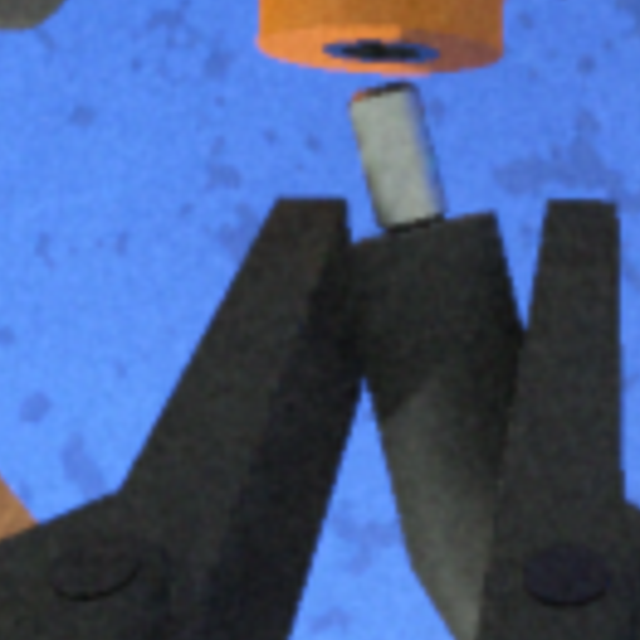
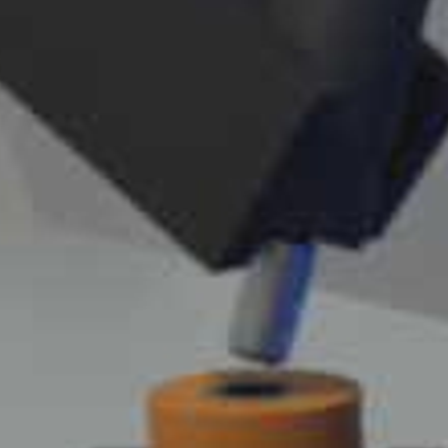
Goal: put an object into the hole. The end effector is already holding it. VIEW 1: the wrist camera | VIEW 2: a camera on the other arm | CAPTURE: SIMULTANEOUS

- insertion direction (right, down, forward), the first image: [0.01, -0.99, 0.16]
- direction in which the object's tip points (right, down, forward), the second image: [-0.28, 0.96, 0.10]
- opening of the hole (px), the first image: (381, 51)
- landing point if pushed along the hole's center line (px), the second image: (256, 389)
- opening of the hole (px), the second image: (255, 390)
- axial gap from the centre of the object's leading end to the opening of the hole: 2.6 mm
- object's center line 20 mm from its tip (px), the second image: (318, 127)
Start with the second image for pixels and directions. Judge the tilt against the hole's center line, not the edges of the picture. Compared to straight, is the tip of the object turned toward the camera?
Yes
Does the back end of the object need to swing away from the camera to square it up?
No
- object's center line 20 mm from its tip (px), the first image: (443, 345)
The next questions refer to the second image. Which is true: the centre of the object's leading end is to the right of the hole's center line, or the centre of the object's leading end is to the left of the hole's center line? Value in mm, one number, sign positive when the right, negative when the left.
0.1
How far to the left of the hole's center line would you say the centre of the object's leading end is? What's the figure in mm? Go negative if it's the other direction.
-0.1
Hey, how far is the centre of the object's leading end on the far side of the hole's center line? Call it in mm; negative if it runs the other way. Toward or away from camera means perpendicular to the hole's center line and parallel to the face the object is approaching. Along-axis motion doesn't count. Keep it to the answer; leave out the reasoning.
0.0
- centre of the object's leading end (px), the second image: (255, 360)
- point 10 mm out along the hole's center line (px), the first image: (376, 184)
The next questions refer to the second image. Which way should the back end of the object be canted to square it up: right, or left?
It should be canted left.
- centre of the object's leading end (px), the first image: (380, 85)
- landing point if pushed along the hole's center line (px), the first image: (382, 51)
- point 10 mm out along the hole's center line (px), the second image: (251, 271)
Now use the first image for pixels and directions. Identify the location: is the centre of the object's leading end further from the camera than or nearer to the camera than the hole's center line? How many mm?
0.1 mm further
